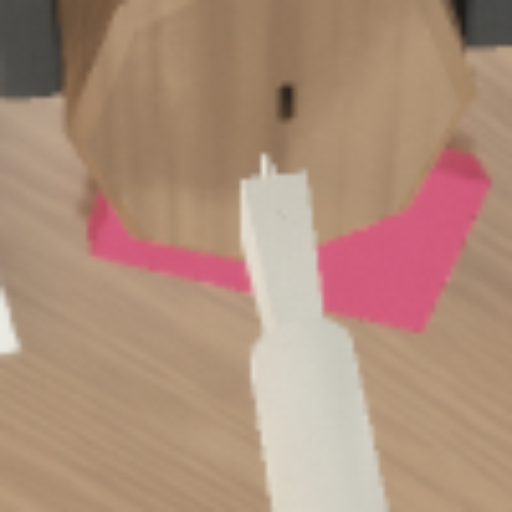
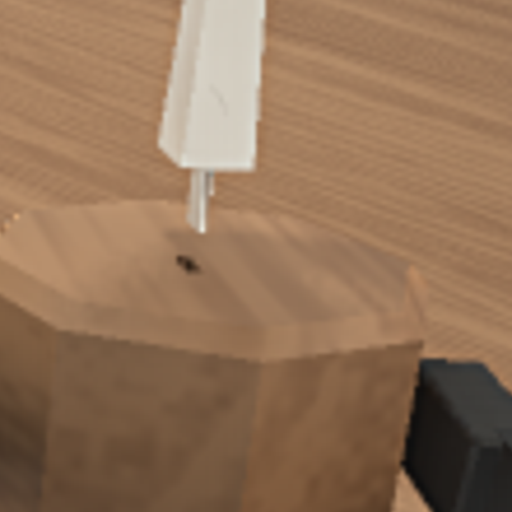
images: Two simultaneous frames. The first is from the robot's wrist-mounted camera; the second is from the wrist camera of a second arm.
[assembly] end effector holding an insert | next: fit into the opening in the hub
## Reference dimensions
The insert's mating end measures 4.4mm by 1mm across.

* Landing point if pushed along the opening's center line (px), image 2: (193, 243)
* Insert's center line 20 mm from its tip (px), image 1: (288, 292)
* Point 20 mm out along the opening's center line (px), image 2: (216, 50)
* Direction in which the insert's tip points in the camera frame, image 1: [0.01, -0.78, 0.63]
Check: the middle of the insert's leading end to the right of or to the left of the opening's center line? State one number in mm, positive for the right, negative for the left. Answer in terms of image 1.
-3.4
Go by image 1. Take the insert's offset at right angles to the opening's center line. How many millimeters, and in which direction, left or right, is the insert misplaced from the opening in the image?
3.4 mm, left
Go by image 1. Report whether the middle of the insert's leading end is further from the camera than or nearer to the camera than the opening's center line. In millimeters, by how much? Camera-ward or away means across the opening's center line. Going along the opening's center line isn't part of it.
6.6 mm further
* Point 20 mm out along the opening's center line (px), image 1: (310, 225)
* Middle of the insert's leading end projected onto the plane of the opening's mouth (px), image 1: (264, 157)
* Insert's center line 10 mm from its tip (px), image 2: (208, 124)
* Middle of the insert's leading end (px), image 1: (266, 167)
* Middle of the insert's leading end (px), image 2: (196, 225)
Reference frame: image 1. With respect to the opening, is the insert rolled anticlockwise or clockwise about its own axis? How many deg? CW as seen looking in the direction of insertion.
Hard to tell from this view: somewhere between 17 degrees clockwise and 20 degrees anticlockwise. I'd look again from closer, or from another side.
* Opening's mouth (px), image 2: (188, 264)
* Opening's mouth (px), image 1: (286, 102)
